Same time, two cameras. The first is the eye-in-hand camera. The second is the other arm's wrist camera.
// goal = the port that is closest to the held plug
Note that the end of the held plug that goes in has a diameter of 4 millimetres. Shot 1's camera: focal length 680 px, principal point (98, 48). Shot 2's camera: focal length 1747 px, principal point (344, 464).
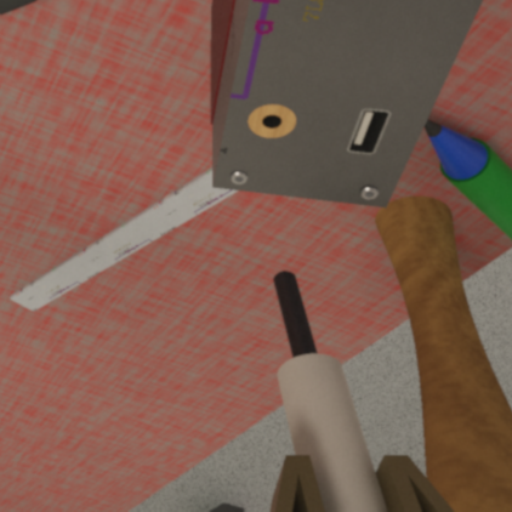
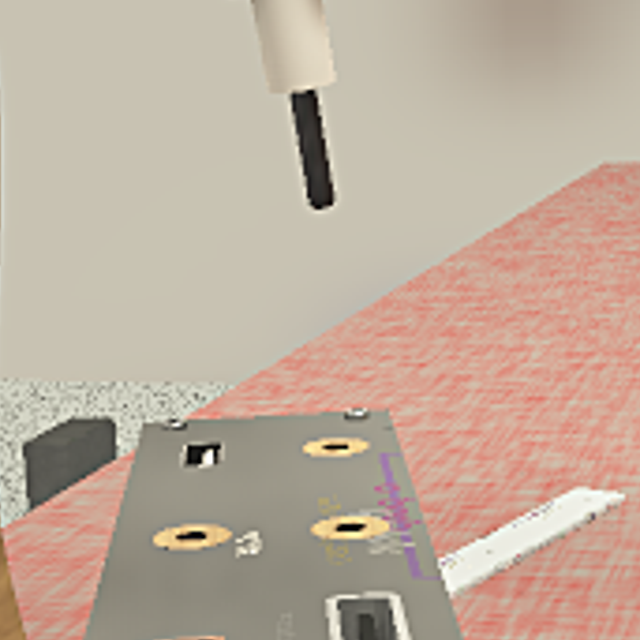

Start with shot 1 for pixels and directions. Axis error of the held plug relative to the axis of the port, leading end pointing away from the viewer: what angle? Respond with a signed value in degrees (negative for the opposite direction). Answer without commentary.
3
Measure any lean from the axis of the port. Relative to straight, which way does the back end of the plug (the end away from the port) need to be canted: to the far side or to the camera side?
Far side
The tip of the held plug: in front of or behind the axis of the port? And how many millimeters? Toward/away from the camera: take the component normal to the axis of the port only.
2 mm behind
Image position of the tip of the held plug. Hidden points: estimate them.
(283, 275)
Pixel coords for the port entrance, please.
(272, 121)
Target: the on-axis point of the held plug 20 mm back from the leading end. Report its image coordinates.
(312, 384)
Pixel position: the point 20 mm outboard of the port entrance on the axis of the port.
(278, 194)
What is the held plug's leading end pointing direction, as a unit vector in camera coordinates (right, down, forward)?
[0.00, -0.56, 0.83]
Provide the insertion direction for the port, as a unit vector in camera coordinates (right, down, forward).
[0.13, -0.63, 0.77]
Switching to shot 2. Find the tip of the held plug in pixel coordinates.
(323, 206)
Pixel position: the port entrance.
(336, 447)
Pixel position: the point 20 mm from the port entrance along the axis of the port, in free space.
(329, 318)
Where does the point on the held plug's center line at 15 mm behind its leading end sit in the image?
(305, 106)
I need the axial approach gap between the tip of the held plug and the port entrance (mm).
36
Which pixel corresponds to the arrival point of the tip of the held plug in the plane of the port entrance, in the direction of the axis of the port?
(334, 443)
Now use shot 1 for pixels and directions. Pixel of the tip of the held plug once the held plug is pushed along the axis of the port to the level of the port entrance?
(270, 129)
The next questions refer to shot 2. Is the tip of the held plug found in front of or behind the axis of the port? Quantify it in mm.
2 mm behind
